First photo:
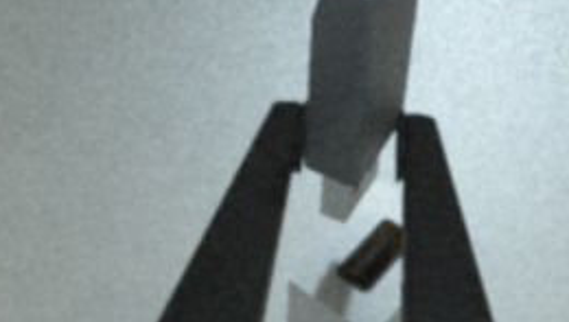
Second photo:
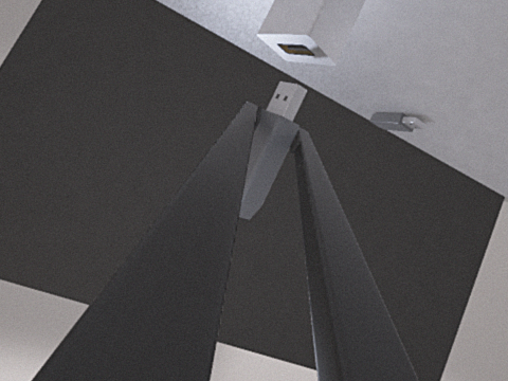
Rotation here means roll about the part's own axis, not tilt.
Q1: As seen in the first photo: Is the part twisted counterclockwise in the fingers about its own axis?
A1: No
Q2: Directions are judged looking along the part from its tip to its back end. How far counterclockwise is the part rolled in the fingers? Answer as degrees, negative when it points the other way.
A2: 23
